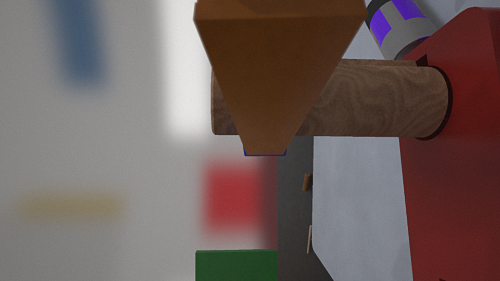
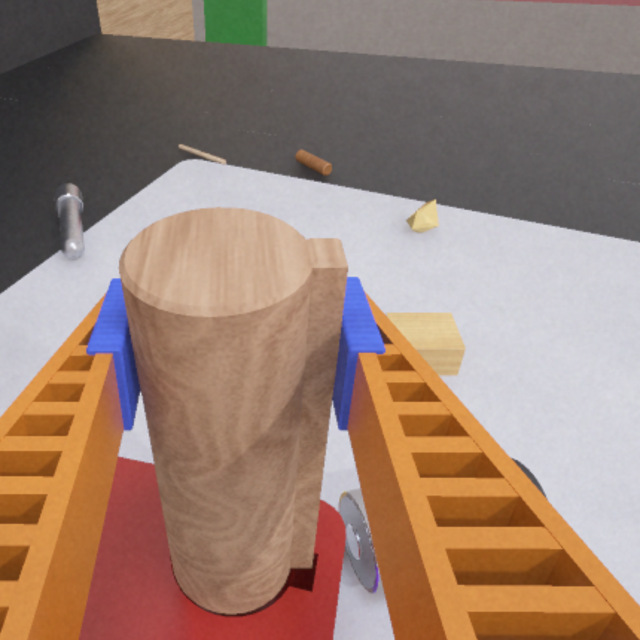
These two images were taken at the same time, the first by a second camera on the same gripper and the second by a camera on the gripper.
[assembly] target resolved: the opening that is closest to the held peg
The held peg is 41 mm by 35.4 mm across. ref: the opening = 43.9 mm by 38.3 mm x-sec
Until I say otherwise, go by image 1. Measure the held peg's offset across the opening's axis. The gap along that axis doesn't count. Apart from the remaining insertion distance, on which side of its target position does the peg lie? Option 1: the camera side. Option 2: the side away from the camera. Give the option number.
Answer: 1
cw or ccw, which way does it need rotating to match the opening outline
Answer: cw
